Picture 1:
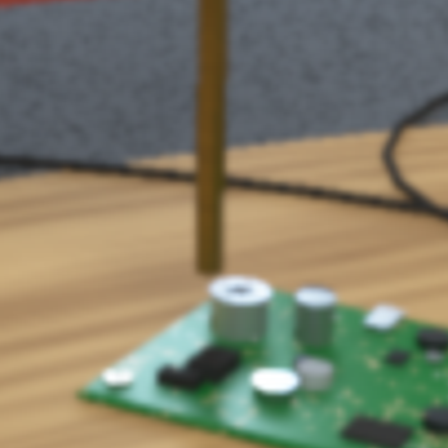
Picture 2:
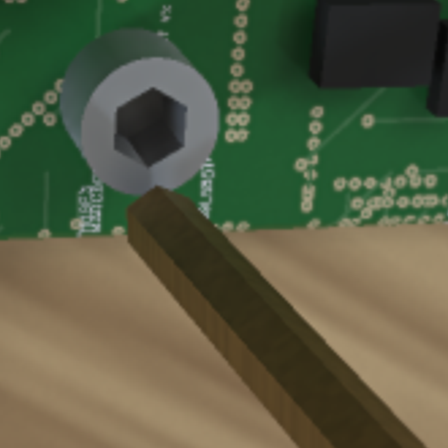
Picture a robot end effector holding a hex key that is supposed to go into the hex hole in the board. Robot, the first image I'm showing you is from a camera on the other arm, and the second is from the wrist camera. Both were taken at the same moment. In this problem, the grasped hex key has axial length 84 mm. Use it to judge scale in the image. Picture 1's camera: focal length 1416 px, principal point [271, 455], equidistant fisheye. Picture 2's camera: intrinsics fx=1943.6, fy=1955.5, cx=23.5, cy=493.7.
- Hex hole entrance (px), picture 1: [240, 290]
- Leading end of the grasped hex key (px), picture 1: [208, 271]
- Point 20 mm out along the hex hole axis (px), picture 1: [245, 191]
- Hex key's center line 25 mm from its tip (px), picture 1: [210, 150]
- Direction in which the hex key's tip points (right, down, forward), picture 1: [-0.03, 0.85, 0.52]
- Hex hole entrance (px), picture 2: [150, 127]
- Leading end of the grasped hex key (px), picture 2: [156, 218]
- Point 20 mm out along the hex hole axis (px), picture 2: [217, 218]
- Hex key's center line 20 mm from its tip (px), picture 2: [243, 316]
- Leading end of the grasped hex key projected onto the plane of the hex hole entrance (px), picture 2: [148, 206]
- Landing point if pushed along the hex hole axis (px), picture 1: [208, 284]
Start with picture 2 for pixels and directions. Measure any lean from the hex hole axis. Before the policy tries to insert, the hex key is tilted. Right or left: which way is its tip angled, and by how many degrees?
Left, 4 degrees
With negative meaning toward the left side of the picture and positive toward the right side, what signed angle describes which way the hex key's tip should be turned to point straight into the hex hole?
+4°
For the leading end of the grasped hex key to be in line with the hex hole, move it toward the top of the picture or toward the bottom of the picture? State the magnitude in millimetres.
6.7 mm up
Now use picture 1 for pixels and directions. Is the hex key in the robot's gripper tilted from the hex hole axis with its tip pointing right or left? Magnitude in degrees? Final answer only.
1 deg right
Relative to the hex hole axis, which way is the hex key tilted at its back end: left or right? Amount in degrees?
1 deg left
